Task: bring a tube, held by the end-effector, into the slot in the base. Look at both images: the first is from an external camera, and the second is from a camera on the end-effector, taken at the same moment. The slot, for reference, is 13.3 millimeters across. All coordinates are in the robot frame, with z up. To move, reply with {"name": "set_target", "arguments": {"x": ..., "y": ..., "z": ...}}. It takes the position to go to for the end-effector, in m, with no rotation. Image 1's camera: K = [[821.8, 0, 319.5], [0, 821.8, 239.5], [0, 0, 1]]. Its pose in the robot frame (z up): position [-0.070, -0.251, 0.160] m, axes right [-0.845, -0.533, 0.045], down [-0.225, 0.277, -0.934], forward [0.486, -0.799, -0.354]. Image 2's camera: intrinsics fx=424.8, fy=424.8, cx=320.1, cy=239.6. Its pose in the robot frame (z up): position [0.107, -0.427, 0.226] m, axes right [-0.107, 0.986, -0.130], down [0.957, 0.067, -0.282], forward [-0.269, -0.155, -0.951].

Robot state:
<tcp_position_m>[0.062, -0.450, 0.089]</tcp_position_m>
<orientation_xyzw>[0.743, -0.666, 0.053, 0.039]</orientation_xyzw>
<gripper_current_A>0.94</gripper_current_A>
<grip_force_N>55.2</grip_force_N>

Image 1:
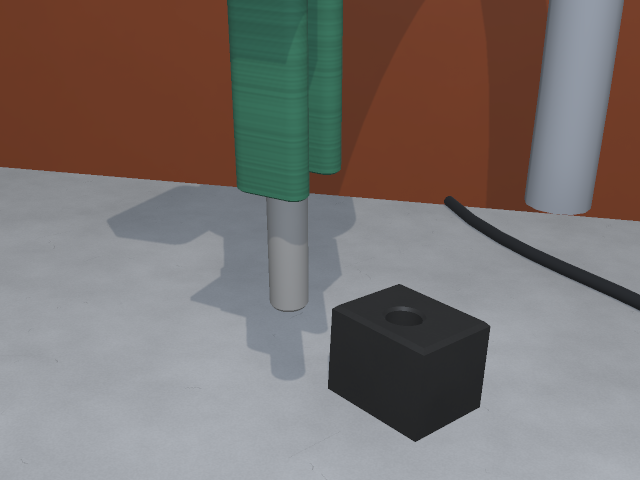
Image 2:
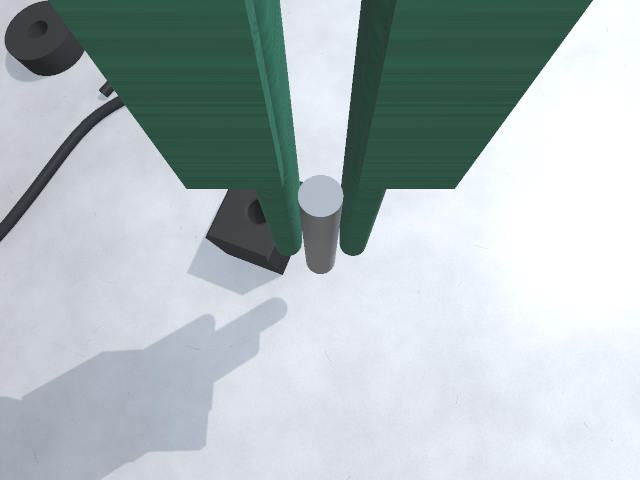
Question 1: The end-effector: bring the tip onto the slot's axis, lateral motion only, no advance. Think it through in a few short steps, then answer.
Now at [0.062, -0.450, 0.089]
Move by [-0.025, -0.035, 0.000]
x: 0.062 - 0.025 = 0.037
y: -0.450 - 0.035 = -0.485
z: 0.089 + 0.000 = 0.089
So: {"name": "set_target", "arguments": {"x": 0.037, "y": -0.485, "z": 0.089}}
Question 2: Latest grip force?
55.2 N
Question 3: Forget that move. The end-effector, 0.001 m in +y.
{"name": "set_target", "arguments": {"x": 0.062, "y": -0.449, "z": 0.089}}
